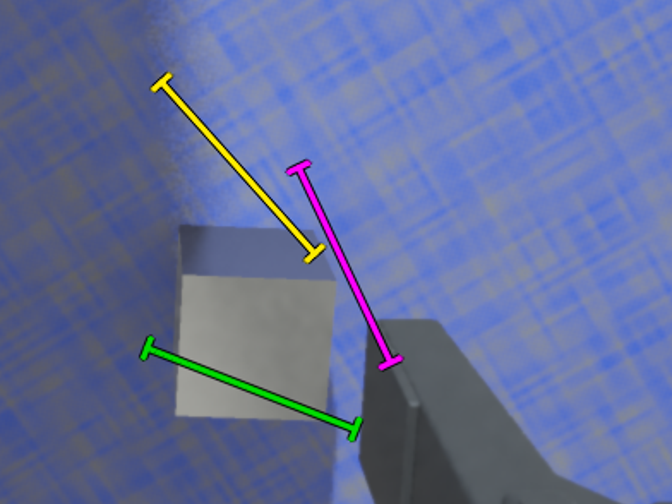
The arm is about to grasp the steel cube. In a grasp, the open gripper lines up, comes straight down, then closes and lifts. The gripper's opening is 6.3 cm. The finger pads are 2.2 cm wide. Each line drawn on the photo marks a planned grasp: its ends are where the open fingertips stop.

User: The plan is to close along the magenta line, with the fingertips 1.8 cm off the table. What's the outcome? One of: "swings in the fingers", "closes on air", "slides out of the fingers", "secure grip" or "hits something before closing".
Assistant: slides out of the fingers
